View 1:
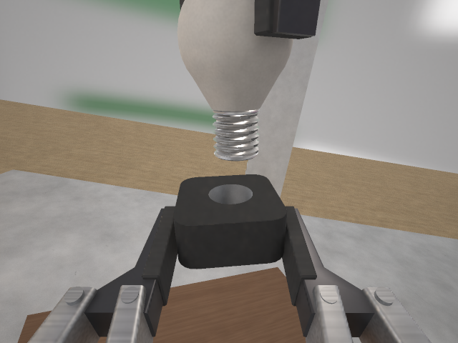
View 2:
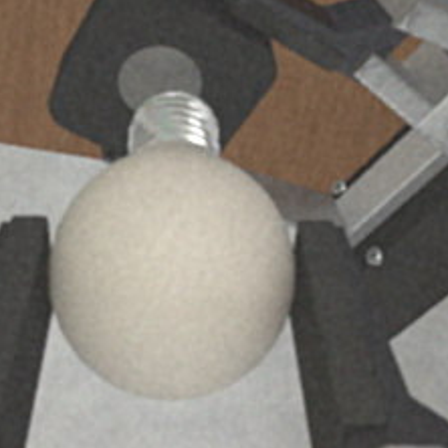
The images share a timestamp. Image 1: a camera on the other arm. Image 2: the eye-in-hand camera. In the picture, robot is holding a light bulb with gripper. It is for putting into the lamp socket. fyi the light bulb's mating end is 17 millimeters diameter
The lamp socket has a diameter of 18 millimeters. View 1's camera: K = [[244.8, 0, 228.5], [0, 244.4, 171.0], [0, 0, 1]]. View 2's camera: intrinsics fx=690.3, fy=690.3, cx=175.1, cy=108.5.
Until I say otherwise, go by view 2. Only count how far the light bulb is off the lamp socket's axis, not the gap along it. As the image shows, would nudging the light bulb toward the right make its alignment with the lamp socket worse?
Yes
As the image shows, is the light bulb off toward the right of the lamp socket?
Yes
